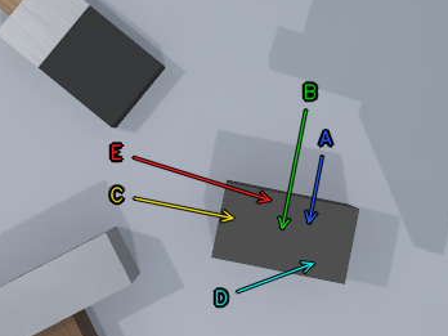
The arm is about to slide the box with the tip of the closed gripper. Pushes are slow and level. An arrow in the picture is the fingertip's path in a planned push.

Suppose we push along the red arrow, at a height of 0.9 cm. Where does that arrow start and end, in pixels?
From (133, 157) to (269, 200)

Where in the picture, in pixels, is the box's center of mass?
(283, 229)

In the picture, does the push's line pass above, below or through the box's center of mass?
Above it

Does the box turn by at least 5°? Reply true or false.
true
